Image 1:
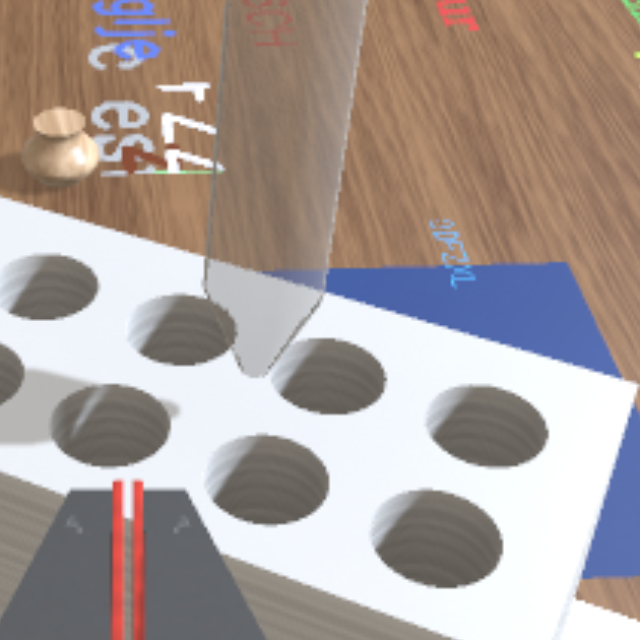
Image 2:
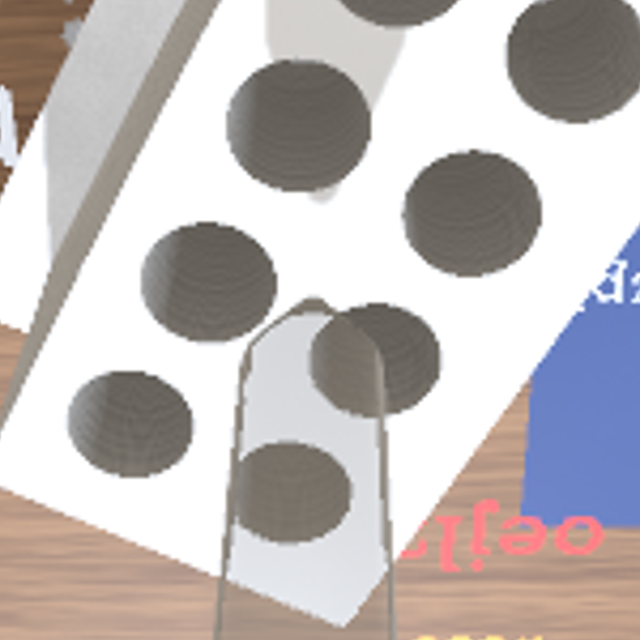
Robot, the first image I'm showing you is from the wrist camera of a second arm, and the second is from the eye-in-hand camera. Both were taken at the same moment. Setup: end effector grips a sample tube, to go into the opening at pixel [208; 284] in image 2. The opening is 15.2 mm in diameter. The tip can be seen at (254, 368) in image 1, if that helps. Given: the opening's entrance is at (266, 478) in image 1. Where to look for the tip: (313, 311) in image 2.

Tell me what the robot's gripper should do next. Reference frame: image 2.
Move the sample tube 11.4 mm left and 1.6 mm farther from the camera. Then slide it straight in.
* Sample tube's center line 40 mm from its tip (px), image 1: (286, 83)
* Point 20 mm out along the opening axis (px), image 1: (277, 351)
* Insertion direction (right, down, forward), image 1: [0.00, 0.78, 0.63]
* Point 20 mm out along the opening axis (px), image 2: (195, 378)
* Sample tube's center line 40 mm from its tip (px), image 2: (307, 554)
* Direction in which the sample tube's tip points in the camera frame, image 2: [0.02, -0.66, 0.75]
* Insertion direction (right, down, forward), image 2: [0.01, -0.64, 0.77]
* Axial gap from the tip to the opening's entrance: 7.6 mm
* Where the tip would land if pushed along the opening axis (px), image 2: (313, 278)
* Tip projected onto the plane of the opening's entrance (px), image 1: (250, 413)

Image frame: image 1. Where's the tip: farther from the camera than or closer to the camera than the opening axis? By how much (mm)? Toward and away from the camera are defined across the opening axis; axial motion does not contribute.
Farther, 11.2 mm

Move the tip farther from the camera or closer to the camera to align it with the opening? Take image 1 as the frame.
Closer

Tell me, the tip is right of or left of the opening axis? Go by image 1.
Left
